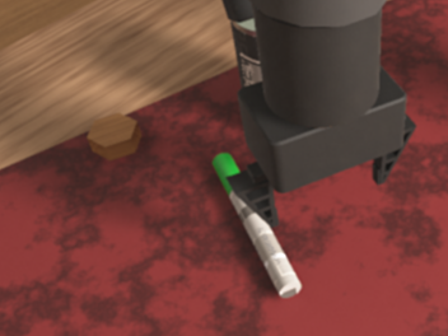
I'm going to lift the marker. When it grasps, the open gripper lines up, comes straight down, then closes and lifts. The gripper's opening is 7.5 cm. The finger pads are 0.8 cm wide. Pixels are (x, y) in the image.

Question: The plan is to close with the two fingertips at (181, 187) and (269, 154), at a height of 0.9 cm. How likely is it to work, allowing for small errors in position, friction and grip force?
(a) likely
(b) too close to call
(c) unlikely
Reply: b
